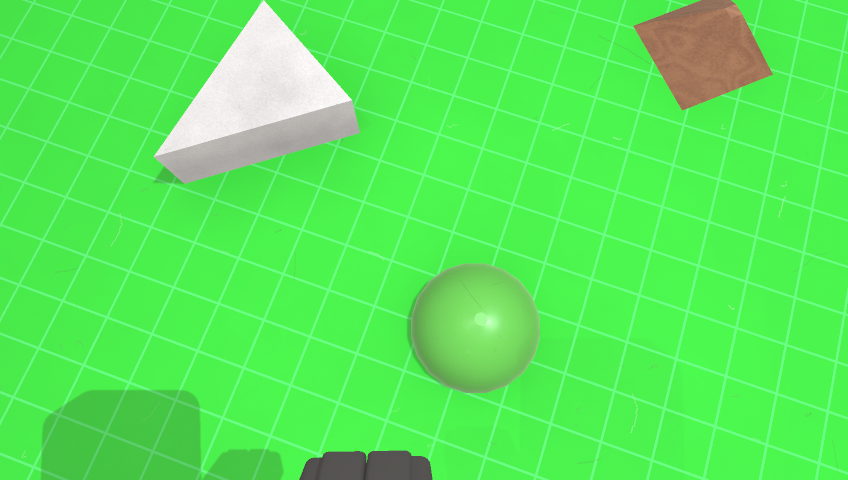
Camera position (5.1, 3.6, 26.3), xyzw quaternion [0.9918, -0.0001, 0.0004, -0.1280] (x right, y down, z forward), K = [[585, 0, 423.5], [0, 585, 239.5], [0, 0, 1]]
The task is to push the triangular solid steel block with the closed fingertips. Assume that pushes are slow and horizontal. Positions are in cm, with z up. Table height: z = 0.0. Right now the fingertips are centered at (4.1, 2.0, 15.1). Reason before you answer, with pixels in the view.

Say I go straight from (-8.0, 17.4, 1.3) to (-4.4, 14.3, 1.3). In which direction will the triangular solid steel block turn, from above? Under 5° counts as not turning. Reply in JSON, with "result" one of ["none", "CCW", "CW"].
Center of mass: (267, 101)
Path: (145, 90) to (217, 151)
Looking along the push, its line passes 3.2 cm right of the center of mass.
Pushing on the right turns it counterclockwise.
Answer: {"result": "CCW"}
